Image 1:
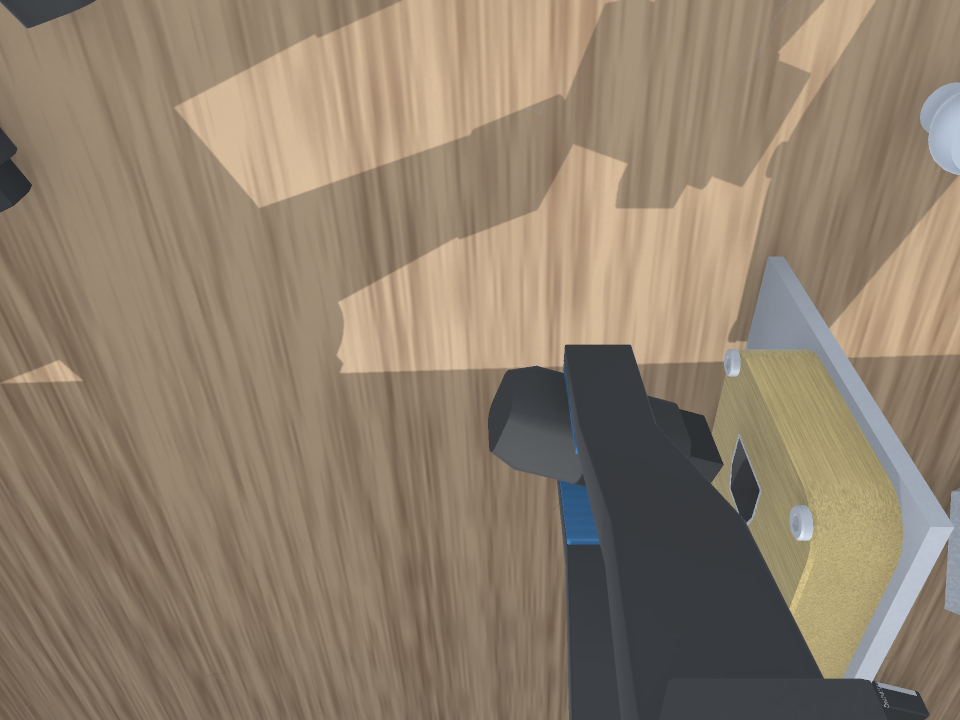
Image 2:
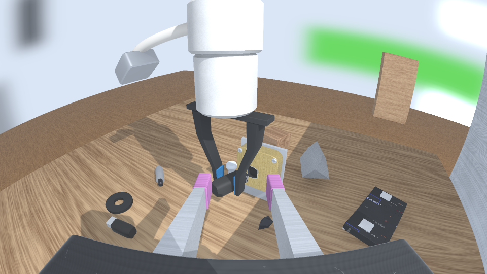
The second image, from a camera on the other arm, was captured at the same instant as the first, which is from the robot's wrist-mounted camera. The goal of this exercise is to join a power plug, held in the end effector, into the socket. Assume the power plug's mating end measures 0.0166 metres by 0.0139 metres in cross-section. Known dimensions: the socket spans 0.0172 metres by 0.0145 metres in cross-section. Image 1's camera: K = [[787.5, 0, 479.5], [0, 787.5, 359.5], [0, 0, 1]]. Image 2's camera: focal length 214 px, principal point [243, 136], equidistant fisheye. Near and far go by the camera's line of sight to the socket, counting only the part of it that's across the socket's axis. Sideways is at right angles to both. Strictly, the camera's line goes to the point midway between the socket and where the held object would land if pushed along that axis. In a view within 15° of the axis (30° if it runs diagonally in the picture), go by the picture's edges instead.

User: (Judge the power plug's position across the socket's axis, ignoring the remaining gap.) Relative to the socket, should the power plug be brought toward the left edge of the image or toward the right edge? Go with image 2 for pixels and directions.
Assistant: It should be brought toward the right edge.

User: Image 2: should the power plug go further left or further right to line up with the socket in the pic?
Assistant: further right

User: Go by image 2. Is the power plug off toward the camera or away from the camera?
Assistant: away from the camera

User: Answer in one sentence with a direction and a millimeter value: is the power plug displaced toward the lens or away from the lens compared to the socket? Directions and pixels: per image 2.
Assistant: It is displaced 4.7 mm away from the lens.

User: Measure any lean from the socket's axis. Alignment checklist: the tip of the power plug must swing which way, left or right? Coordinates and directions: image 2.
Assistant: left
